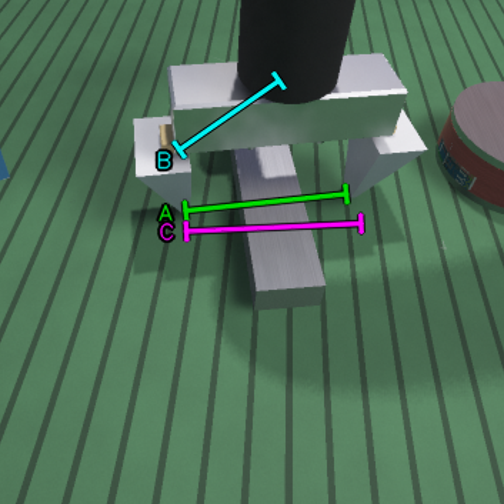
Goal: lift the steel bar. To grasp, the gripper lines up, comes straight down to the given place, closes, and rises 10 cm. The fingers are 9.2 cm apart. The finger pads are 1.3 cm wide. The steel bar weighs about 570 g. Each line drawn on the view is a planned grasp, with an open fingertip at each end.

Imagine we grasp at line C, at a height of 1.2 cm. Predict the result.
It's held firmly, and lifts cleanly.
